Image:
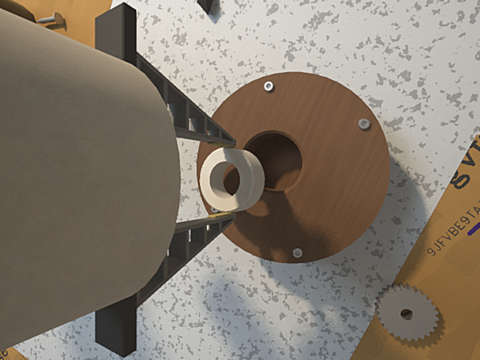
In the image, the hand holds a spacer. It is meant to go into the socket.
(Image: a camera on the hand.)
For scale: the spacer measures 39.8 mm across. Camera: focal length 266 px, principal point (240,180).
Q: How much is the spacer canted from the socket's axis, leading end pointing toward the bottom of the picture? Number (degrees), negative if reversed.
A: 3.3
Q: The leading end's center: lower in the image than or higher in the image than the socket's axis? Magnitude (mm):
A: 11 mm lower
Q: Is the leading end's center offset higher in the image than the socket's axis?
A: No
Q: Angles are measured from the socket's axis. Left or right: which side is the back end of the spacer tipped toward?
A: Left
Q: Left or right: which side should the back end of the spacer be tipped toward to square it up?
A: Right
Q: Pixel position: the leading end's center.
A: (237,179)
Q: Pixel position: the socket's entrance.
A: (271,163)
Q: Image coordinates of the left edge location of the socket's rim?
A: (242,163)
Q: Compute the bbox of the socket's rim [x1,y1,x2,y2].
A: [242, 132, 302, 193]
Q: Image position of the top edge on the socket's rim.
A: (271,132)
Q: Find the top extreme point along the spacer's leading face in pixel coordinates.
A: (237,149)
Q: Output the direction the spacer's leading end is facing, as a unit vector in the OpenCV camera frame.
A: [0.52, 0.00, 0.85]
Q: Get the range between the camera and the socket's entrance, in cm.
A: 18.0 cm
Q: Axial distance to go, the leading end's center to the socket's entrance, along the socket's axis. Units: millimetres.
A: Can't tell exactly when looking along the axis: roughly 5 to 24 mm. A look from the side would settle it.
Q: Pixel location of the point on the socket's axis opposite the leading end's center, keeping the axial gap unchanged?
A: (267,163)
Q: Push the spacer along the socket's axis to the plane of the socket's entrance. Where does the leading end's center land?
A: (242,178)
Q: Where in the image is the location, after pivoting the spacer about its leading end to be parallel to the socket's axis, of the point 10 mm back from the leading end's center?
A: (232,181)
